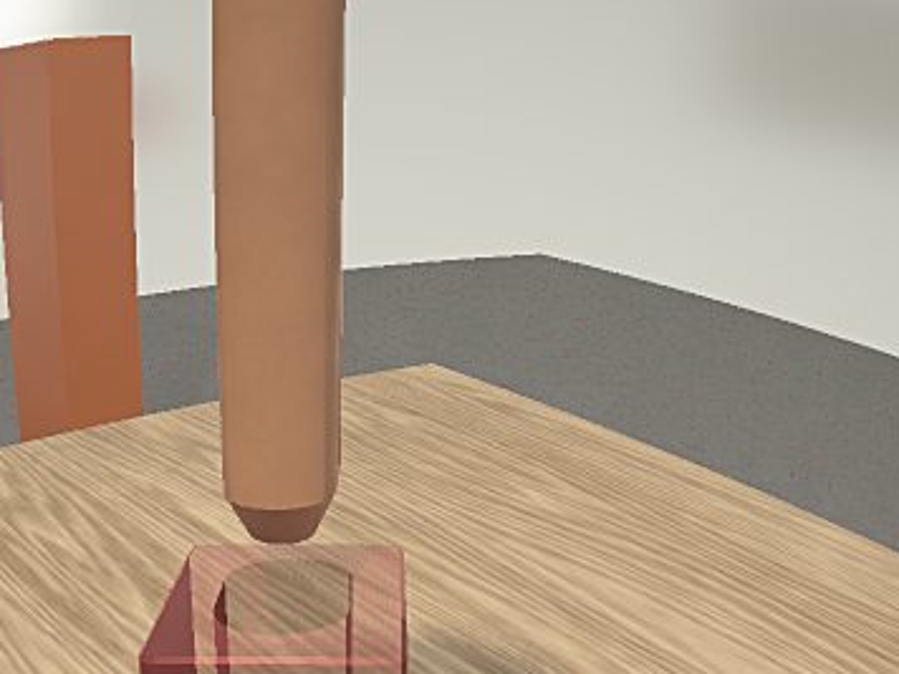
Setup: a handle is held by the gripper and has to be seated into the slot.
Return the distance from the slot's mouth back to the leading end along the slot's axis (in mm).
6 mm
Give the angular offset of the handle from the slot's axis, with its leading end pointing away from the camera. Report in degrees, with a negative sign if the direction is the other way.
5
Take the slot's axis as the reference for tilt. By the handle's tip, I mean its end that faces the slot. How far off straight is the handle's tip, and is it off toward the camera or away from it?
5°, away from the camera
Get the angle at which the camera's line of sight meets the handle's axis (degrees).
68 degrees
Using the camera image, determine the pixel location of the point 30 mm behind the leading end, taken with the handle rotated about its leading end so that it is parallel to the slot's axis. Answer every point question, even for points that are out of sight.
[279, 133]
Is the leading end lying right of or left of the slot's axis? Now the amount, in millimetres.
0 mm
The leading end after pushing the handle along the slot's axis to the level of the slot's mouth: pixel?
[286, 588]
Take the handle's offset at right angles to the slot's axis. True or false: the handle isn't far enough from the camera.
False
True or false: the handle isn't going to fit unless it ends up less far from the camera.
True
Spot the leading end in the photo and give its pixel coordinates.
[284, 521]
